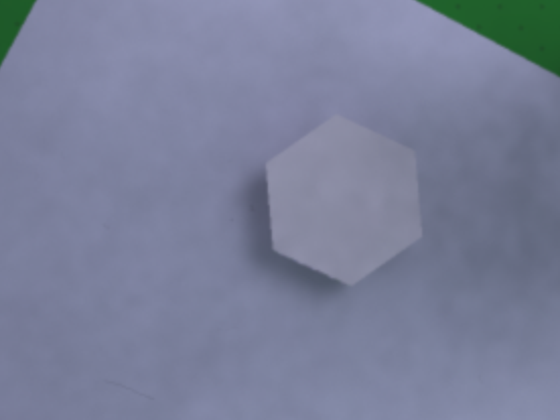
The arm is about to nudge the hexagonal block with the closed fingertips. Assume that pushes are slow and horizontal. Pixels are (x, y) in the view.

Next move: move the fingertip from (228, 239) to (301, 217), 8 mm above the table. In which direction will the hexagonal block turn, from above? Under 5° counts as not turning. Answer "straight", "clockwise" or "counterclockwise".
straight
